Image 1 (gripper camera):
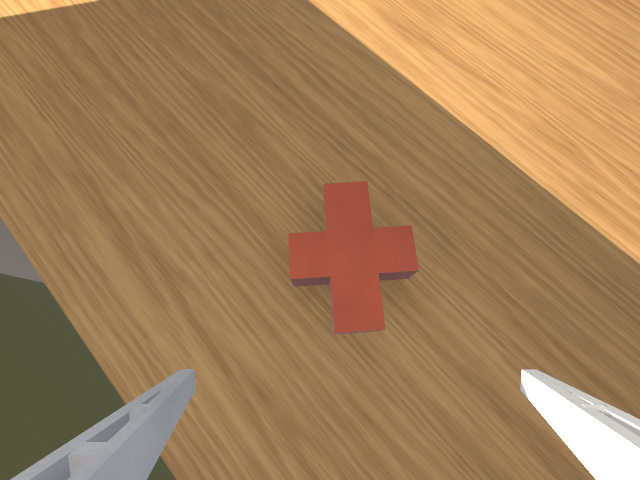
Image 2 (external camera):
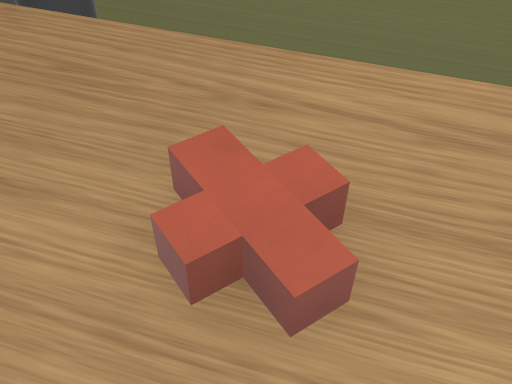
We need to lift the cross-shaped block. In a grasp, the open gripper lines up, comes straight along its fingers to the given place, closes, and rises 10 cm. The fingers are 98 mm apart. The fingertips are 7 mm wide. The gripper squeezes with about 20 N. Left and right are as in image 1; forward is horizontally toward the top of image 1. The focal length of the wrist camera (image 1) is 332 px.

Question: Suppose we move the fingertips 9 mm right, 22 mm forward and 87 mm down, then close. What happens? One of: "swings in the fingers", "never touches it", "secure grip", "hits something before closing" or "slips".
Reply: secure grip
